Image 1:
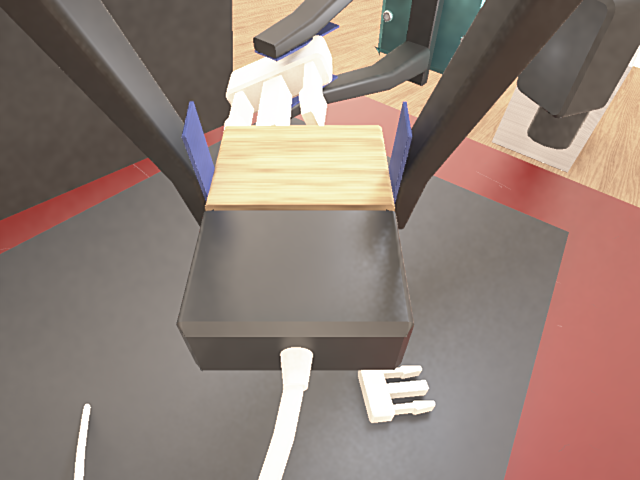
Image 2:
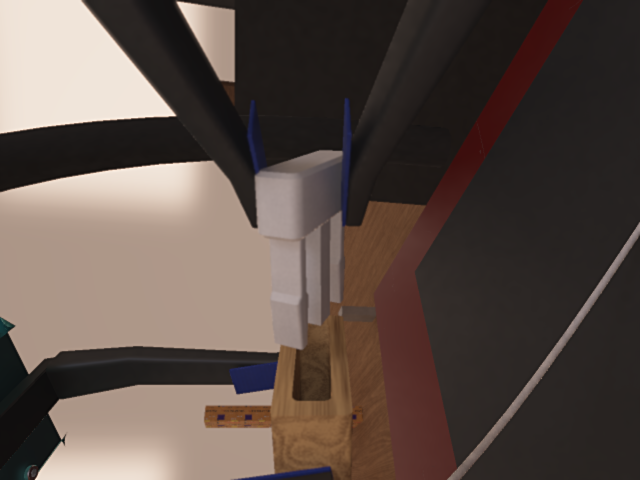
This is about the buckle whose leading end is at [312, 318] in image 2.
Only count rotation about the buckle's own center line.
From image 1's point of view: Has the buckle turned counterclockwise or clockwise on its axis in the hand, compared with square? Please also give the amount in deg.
counterclockwise, 23°
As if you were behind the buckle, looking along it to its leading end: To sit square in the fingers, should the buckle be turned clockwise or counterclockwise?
counterclockwise
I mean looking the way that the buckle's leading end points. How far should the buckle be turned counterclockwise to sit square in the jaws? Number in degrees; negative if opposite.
23
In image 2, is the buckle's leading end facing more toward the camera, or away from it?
away
